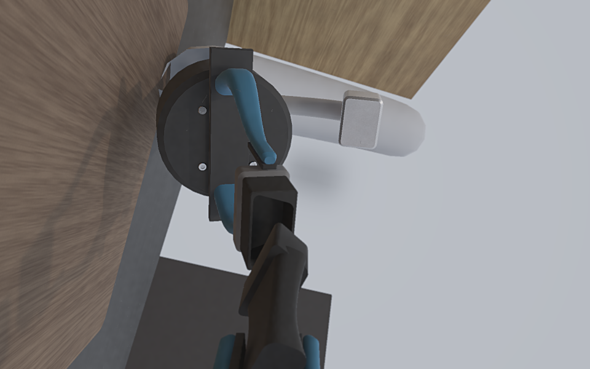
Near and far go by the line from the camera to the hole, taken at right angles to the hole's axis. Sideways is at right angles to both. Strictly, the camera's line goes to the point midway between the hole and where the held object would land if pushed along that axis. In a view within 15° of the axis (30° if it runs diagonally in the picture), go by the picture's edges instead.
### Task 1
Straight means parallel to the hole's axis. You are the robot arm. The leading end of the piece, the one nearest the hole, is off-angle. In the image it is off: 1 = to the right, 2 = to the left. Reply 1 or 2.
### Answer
1
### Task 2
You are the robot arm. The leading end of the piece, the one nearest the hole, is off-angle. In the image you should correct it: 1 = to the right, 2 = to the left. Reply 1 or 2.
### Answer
2
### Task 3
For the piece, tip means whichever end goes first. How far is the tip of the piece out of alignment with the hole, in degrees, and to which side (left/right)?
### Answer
16.0 degrees, right
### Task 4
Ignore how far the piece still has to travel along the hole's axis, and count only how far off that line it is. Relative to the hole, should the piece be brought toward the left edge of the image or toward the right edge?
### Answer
It should be brought toward the right edge.
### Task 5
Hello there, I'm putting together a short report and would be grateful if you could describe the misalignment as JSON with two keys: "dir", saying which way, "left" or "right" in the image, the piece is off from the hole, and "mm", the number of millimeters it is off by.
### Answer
{"dir": "left", "mm": 2.7}
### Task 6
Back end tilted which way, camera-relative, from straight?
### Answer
Toward the camera.
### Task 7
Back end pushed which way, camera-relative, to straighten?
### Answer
Away from the camera.
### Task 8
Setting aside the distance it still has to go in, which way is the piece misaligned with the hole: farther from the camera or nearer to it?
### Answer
Farther
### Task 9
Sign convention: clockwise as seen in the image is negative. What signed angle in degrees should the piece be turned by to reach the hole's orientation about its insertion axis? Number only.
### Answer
21.1
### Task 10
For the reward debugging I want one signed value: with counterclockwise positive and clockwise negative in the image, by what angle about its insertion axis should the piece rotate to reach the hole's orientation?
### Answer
21.1°
